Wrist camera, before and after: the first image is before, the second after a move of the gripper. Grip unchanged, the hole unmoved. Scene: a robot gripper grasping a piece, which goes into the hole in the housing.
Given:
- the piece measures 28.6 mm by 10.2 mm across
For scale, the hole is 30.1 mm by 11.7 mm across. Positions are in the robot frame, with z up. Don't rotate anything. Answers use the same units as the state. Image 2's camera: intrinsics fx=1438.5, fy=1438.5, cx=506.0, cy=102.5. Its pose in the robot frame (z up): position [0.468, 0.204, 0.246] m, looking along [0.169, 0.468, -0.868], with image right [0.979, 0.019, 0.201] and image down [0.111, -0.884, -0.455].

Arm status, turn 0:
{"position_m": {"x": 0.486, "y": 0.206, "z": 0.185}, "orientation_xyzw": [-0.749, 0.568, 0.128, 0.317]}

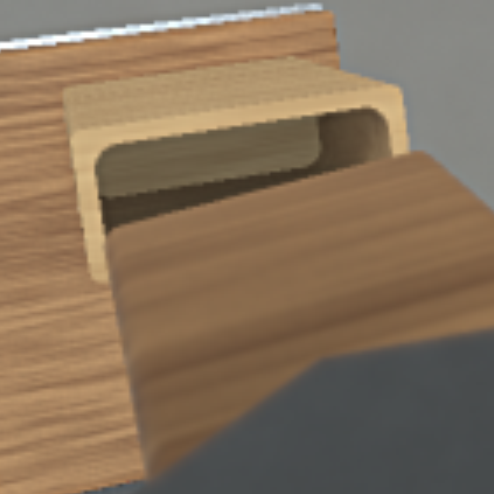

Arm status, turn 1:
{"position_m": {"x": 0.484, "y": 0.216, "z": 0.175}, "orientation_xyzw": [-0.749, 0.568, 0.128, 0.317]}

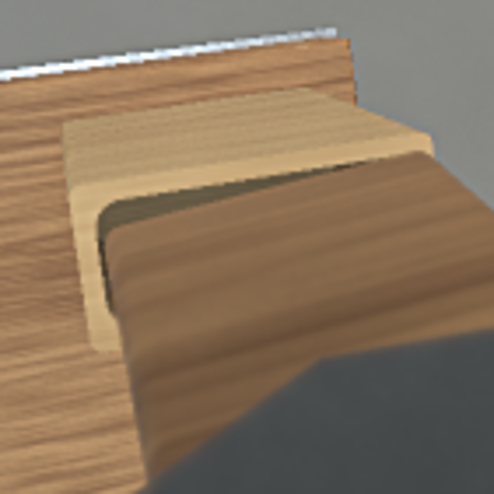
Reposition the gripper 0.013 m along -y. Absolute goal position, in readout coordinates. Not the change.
{"x": 0.484, "y": 0.203, "z": 0.175}
